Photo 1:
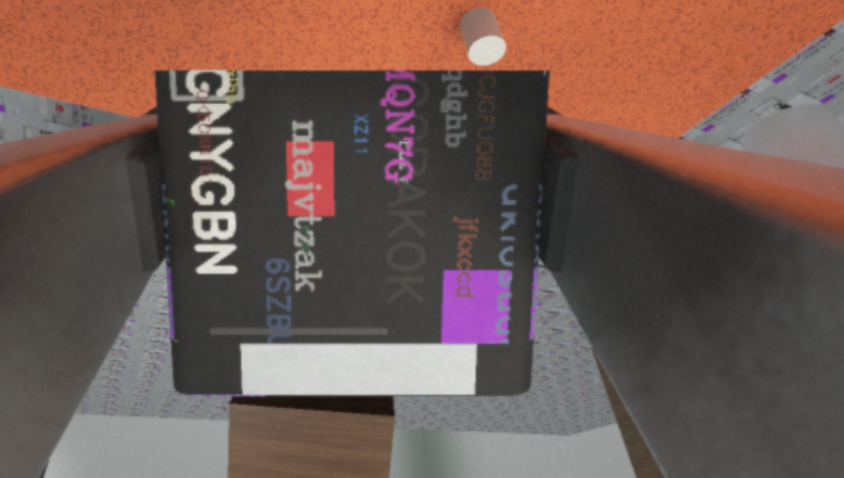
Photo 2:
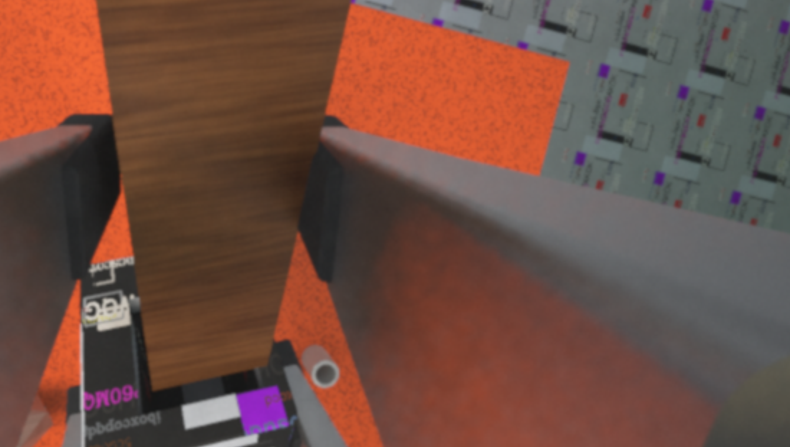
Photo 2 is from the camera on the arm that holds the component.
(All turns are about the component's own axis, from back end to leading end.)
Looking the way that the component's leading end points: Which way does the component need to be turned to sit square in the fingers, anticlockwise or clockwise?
clockwise
